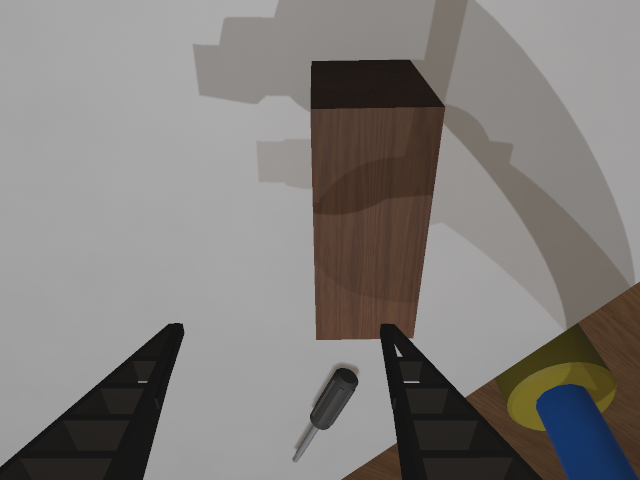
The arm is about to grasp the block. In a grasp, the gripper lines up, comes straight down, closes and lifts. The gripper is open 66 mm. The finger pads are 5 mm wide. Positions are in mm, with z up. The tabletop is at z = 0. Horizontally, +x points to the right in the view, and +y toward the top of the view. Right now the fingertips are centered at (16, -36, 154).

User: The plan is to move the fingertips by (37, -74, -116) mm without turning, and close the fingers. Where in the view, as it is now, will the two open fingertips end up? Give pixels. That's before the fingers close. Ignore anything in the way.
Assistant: (303, 280) and (407, 281)

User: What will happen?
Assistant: It's held firmly, and lifts cleanly.
